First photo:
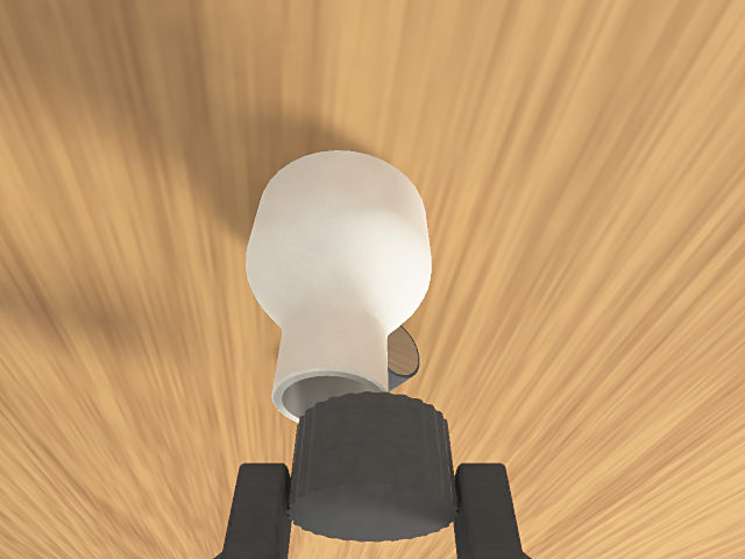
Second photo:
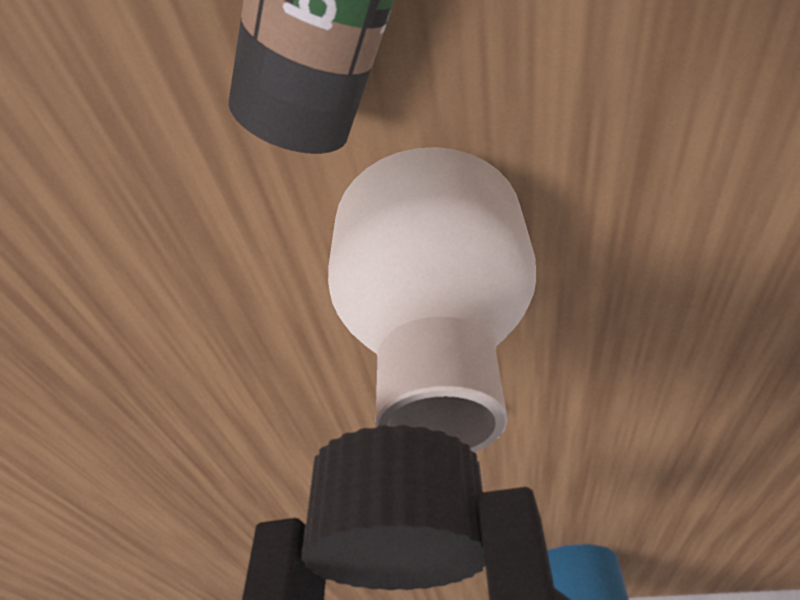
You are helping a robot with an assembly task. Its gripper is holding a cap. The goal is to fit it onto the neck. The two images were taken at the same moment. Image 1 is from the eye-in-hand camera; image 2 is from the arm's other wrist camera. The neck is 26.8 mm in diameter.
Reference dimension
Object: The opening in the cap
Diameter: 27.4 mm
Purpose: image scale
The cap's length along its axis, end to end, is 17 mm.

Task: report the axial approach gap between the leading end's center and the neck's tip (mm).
7.3 mm

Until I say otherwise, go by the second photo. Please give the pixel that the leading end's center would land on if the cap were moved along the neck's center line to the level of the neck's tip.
(396, 435)

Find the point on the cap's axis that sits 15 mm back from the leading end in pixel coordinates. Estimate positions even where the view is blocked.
(396, 548)

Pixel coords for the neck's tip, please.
(441, 427)

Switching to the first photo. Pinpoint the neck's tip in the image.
(330, 402)

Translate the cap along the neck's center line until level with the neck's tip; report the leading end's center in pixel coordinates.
(372, 401)

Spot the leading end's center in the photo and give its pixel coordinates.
(372, 431)

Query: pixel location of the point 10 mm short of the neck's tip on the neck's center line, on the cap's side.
(327, 444)

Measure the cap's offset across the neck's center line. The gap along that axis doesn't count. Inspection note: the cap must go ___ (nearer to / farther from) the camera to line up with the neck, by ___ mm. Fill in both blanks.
Farther from, 1.0 mm

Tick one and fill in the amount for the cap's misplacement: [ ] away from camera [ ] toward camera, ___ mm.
Toward camera, 1.0 mm

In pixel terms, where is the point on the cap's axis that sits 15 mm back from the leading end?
(372, 503)

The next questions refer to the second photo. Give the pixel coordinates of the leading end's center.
(396, 468)

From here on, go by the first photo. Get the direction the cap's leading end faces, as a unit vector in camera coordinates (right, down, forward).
[0.00, -0.71, 0.70]

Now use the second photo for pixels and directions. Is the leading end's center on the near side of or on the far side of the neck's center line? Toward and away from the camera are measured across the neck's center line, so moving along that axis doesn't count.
Far side

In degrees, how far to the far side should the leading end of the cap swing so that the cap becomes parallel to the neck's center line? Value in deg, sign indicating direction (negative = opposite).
0

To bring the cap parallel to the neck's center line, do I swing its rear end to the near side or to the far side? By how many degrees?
0°
